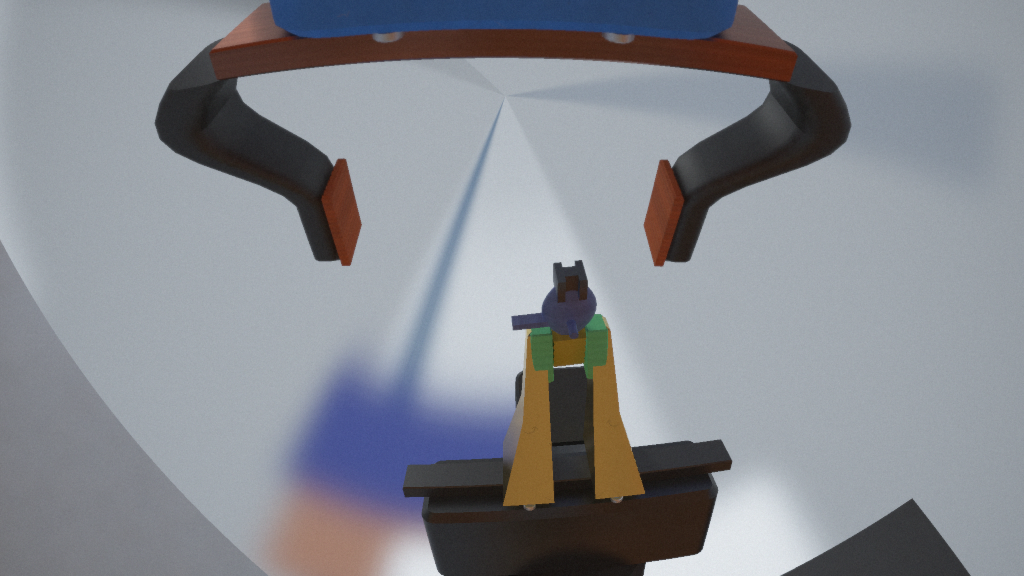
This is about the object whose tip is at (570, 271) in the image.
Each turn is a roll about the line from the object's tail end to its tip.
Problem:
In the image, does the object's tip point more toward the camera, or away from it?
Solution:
Toward
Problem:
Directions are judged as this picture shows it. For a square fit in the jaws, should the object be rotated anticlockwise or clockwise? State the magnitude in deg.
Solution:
3 degrees clockwise
